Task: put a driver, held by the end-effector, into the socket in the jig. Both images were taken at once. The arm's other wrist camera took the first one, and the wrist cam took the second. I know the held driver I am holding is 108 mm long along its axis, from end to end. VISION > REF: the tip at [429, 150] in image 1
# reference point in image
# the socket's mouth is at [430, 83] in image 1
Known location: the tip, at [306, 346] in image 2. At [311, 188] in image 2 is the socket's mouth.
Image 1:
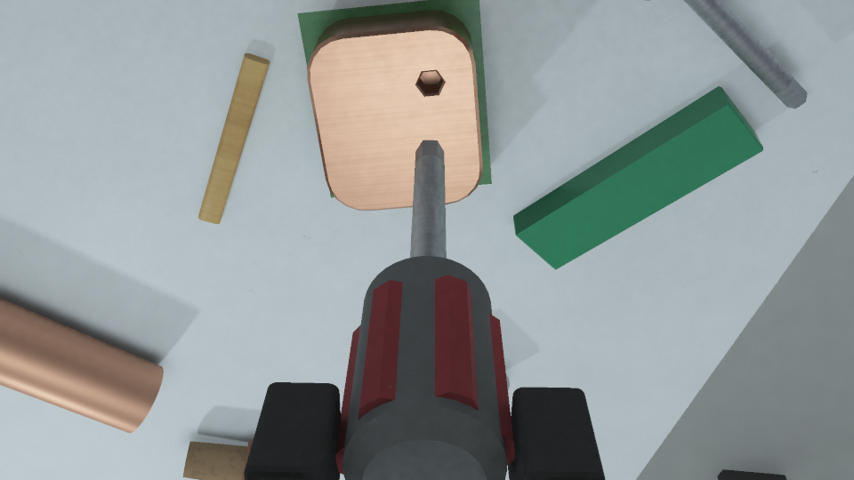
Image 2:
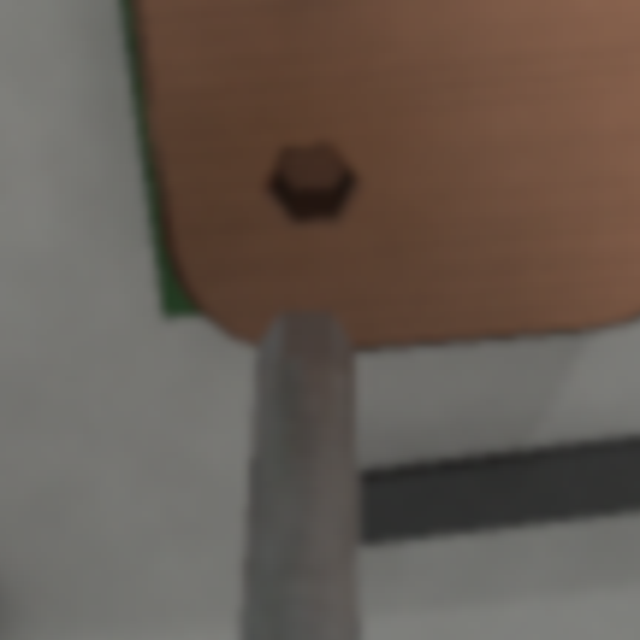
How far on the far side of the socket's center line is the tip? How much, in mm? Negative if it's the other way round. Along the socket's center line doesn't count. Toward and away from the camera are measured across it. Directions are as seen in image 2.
-3.6
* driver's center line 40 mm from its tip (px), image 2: [300, 609]
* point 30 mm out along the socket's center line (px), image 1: [429, 121]
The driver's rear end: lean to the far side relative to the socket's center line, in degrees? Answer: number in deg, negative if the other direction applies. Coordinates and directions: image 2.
-1
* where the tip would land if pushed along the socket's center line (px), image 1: [431, 94]
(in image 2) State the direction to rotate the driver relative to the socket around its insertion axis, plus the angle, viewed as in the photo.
counterclockwise, 7°
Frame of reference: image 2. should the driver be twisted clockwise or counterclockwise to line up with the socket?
counterclockwise
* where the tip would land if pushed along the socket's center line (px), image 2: [309, 149]
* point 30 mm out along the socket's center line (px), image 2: [309, 328]
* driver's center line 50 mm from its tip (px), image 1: [428, 256]
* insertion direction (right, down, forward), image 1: [0.01, -0.50, 0.87]
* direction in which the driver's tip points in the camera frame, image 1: [0.01, -0.51, 0.86]
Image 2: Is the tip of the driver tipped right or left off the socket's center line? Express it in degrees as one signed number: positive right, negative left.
0
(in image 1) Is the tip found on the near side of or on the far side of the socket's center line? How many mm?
far side, 3.6 mm
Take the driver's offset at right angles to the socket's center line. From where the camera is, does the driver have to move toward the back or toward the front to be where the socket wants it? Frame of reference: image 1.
front
